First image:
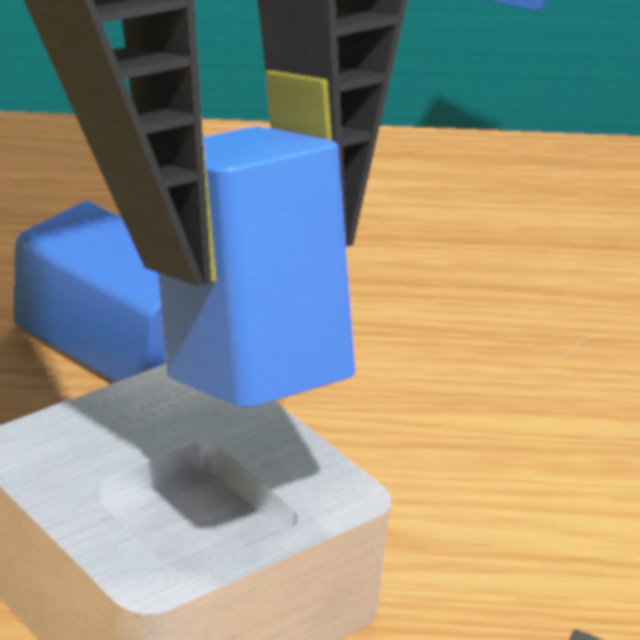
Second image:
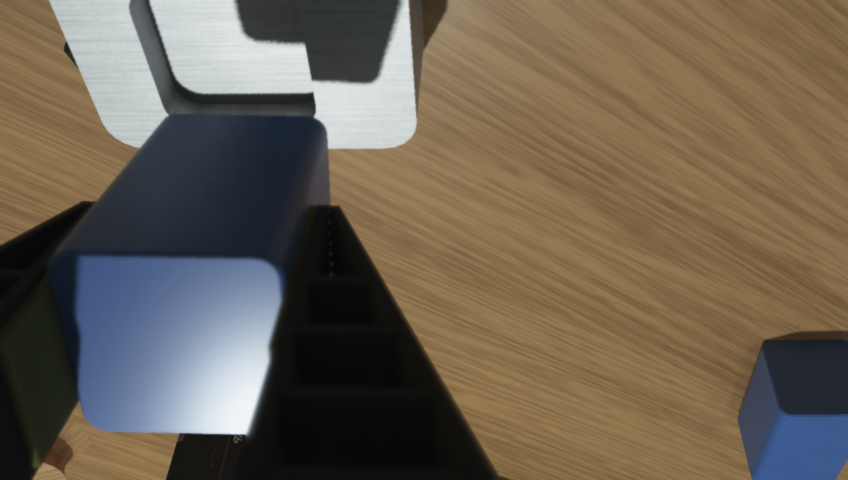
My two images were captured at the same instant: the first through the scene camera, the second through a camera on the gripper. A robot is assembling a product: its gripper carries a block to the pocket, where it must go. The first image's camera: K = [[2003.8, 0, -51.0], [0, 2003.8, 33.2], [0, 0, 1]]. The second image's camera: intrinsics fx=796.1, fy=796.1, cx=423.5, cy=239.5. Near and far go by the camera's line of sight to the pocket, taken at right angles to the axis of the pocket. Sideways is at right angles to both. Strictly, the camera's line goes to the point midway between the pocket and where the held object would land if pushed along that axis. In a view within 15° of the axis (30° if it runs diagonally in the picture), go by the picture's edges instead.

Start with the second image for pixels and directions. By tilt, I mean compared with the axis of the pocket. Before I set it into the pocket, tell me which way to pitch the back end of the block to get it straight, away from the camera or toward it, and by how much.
Away from the camera by 18°

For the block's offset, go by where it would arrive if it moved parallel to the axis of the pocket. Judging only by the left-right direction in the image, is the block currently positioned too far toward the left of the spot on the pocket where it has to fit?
No

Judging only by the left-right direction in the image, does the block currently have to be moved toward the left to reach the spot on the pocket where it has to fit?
Yes

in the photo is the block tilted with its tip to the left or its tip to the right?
right

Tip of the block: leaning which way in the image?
Right

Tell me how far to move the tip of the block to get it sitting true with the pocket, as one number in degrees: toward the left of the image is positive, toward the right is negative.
5°

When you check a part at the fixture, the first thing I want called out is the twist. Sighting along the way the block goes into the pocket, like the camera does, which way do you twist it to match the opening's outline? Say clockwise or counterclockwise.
counterclockwise

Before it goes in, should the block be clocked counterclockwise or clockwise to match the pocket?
counterclockwise

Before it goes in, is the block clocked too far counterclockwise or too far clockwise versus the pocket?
clockwise
